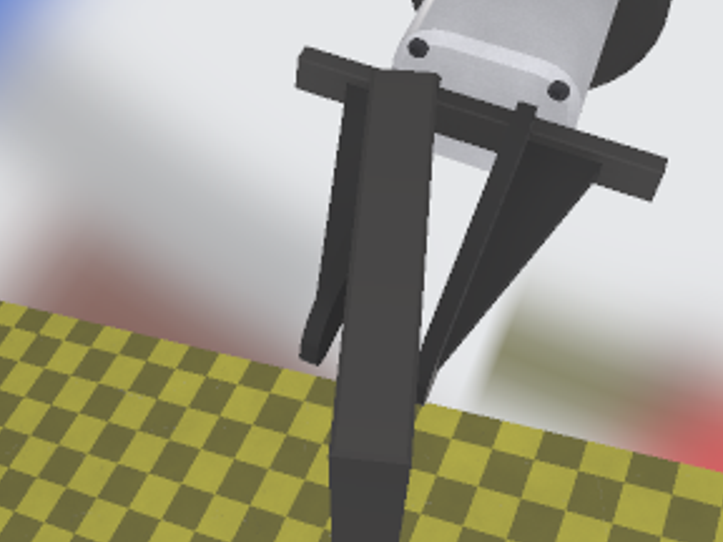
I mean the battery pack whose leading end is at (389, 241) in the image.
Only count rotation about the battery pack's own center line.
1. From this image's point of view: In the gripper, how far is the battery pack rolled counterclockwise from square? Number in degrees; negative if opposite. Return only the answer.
15

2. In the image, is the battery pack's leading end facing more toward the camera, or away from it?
toward
